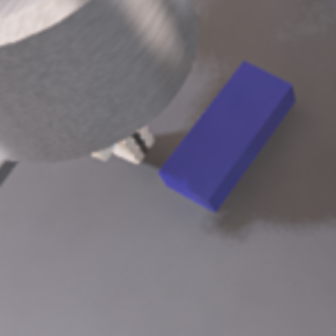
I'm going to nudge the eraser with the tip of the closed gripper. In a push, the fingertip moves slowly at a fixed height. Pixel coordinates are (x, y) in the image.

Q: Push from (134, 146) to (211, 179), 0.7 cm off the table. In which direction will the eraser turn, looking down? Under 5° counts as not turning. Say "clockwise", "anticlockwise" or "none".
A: anticlockwise
